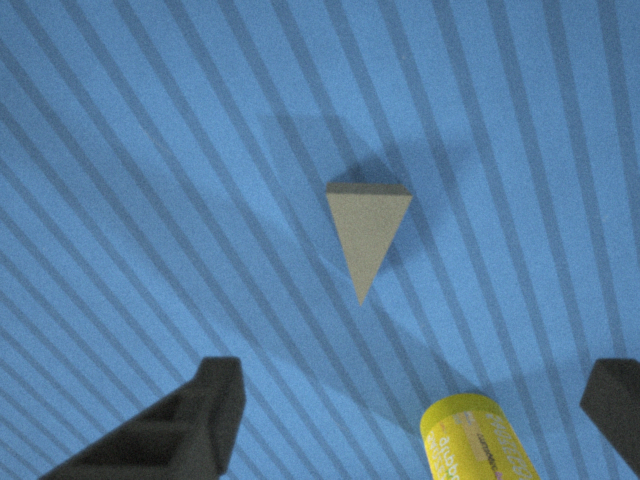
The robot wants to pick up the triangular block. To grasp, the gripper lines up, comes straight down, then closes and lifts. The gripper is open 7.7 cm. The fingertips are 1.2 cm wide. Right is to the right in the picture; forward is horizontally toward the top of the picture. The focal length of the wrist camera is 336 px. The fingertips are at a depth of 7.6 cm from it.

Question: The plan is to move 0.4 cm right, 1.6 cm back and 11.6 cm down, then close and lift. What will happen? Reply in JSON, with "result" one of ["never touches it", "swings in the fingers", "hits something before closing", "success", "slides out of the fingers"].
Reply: {"result": "success"}
